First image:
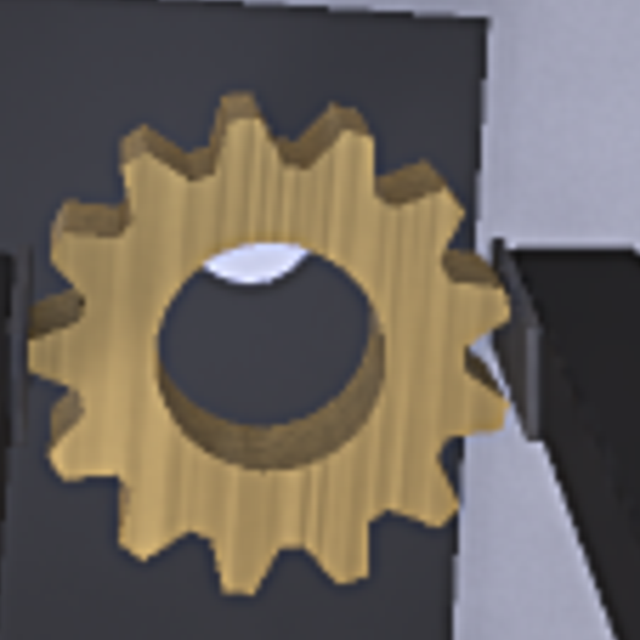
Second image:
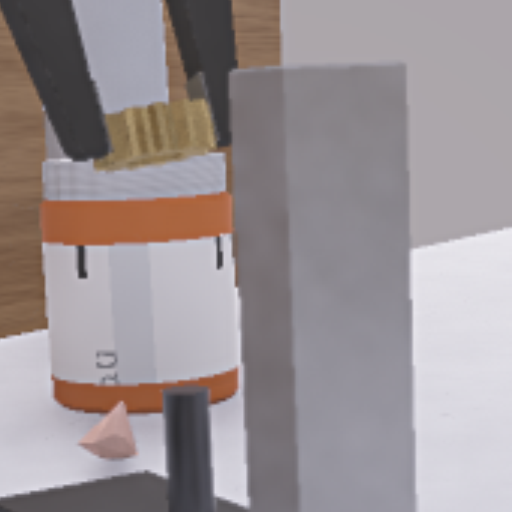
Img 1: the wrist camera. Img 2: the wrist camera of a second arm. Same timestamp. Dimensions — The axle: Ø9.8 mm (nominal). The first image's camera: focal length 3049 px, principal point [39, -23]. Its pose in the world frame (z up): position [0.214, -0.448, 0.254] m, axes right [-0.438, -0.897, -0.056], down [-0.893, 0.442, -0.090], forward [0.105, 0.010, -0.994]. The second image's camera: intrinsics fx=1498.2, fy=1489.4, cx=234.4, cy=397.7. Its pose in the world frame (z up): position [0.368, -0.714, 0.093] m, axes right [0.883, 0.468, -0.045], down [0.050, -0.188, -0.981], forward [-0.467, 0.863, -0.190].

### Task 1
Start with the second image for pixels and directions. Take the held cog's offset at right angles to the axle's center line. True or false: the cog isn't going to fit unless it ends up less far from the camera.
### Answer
True
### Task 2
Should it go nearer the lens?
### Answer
Yes
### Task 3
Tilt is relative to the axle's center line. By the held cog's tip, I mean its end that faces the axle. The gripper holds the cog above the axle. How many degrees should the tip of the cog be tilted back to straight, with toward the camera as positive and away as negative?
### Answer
-8°
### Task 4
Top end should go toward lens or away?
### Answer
toward
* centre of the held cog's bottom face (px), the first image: [261, 319]
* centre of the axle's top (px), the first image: [249, 213]
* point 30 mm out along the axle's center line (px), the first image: [255, 207]
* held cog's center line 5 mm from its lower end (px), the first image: [266, 339]
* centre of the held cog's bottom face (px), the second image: [155, 159]
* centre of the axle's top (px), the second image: [185, 389]
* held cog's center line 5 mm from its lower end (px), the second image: [150, 135]
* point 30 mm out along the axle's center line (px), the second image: [177, 244]
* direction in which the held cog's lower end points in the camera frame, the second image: [0.18, 0.98, 0.05]
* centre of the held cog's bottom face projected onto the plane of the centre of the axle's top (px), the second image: [167, 385]
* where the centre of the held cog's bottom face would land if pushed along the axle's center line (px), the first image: [250, 305]
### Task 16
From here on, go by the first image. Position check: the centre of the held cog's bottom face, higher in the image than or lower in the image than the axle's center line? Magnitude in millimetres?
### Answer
6 mm lower
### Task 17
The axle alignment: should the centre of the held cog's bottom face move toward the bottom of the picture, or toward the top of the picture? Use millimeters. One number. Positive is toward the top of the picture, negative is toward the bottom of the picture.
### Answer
6
